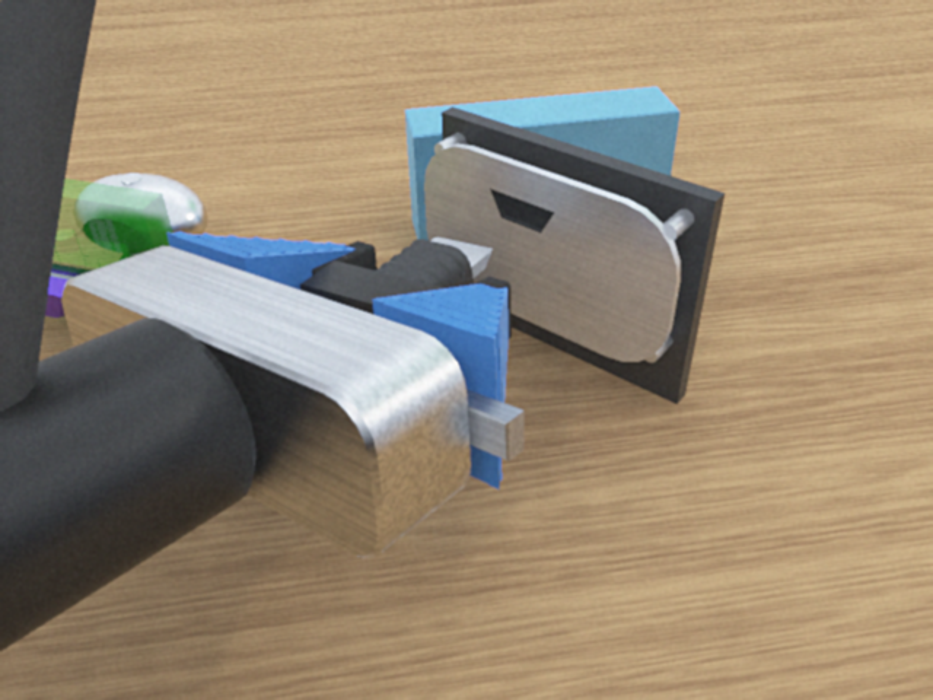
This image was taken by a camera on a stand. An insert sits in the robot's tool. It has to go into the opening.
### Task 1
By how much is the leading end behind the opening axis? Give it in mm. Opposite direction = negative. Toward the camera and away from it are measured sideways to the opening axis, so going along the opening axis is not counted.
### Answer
+9.2
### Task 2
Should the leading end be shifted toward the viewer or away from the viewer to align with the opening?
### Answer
Toward
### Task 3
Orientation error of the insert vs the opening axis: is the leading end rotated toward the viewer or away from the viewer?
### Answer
Away
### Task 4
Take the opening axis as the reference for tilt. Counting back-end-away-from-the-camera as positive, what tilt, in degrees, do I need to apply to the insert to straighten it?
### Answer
2.6 degrees
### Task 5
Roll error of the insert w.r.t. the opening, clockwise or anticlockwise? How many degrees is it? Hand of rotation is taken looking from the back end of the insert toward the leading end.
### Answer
8.2° anticlockwise
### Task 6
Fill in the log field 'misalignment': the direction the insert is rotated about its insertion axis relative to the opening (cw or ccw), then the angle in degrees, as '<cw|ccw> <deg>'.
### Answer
ccw 8.2
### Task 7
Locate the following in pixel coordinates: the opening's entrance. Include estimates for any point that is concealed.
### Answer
(521, 212)
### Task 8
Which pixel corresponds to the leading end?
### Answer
(466, 252)
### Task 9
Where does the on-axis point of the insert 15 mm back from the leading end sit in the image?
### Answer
(435, 277)
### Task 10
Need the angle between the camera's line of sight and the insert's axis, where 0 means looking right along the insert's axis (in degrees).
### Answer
47.1
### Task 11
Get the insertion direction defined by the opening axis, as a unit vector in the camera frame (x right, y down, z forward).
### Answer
[0.63, -0.50, 0.59]
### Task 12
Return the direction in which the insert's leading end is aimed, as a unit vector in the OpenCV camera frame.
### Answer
[0.57, -0.53, 0.62]
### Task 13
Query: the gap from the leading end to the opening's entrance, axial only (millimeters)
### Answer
18.2
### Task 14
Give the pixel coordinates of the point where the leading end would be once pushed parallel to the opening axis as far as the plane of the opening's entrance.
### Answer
(504, 226)
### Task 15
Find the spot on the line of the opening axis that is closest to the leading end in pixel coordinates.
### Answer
(482, 239)
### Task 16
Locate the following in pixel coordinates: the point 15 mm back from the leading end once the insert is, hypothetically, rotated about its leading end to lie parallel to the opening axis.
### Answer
(432, 275)
